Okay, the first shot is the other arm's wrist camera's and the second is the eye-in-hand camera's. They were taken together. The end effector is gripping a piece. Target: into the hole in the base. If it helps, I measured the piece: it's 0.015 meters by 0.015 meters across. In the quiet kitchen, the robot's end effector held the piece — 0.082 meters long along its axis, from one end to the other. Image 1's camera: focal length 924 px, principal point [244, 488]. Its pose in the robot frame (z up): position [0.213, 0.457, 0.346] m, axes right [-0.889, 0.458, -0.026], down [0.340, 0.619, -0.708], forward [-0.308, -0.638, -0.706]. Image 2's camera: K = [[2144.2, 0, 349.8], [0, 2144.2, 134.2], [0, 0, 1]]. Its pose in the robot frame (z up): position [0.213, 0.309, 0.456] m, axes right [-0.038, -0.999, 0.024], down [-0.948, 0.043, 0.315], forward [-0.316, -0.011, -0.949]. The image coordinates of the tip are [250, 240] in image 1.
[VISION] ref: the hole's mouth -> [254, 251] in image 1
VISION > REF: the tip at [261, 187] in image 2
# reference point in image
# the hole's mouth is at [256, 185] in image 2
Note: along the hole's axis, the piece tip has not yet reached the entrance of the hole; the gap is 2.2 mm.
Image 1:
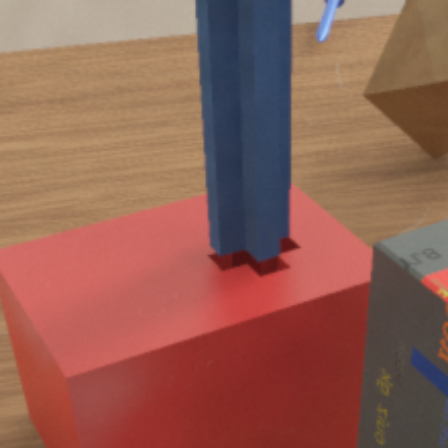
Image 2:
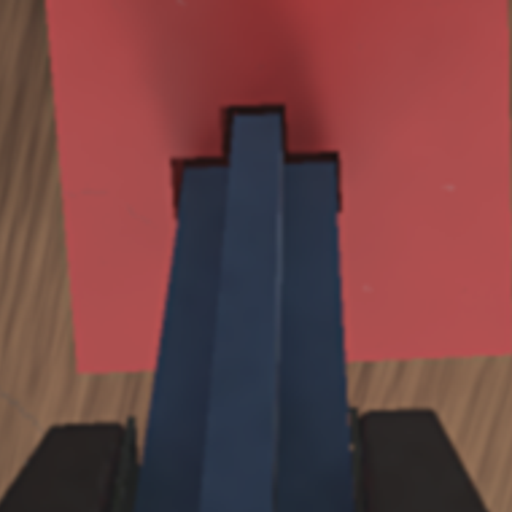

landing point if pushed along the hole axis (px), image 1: [250, 251]
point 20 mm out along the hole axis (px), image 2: [252, 258]
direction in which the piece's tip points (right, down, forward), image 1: [0.03, 0.71, 0.71]
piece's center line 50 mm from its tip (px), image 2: [251, 405]
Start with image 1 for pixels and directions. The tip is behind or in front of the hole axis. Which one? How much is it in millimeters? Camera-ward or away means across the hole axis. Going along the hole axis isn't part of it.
behind, 0.2 mm
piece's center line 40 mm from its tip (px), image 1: [244, 16]
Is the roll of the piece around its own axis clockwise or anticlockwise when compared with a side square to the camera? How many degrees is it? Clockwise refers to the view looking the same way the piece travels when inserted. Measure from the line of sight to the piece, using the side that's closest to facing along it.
anticlockwise, 26.8°
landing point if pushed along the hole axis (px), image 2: [261, 179]
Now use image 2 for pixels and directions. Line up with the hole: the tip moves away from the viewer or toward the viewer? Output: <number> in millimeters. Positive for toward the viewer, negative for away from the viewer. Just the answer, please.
-0.7
